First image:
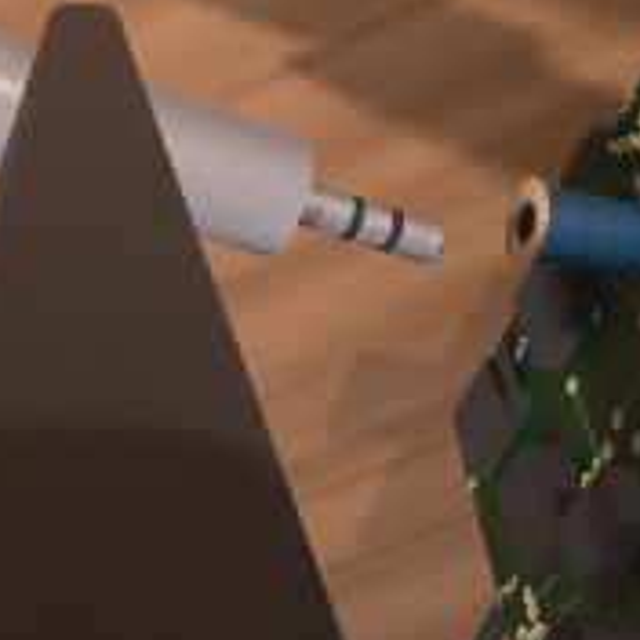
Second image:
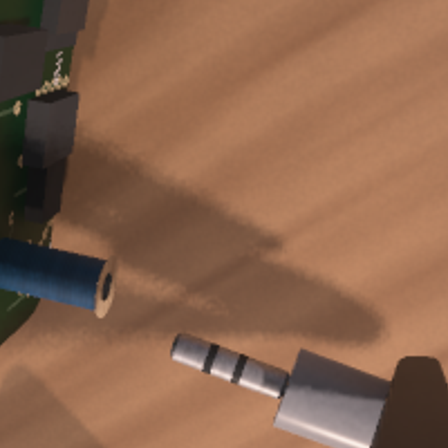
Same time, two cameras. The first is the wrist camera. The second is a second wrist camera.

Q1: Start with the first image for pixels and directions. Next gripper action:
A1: Swing the held connector's back end 7 deg toward the bottom of the picture and 5 deg to the far side, pivoting on its tip. Shift the held connector 3 mm toward the top of the picture and 7 mm to the far side. Then slide it straight in.

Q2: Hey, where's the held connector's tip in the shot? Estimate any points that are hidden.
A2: (437, 244)

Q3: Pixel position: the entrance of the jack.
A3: (526, 222)

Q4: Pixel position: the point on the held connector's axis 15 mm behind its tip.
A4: (270, 192)

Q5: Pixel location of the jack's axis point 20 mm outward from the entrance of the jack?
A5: (314, 187)

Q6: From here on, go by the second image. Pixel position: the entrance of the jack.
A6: (106, 286)

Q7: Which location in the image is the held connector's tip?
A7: (173, 344)

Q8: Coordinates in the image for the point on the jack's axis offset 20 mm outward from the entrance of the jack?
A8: (260, 321)

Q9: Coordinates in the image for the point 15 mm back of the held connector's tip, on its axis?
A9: (294, 389)

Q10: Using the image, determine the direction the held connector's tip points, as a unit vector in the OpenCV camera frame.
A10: [-0.92, -0.35, -0.15]

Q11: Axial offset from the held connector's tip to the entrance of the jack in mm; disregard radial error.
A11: 11 mm

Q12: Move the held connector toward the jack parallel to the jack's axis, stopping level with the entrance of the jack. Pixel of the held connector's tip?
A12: (83, 323)

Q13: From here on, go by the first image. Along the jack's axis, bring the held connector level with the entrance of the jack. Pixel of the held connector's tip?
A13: (558, 262)

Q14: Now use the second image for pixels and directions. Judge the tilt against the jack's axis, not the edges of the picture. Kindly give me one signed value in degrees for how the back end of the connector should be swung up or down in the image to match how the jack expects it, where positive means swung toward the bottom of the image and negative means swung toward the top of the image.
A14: -8°

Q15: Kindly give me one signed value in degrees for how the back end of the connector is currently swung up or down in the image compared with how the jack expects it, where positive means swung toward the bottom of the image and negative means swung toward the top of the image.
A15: +8°

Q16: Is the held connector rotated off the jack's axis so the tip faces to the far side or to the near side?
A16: Near side

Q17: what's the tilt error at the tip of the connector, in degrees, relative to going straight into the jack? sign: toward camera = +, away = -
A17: +4°
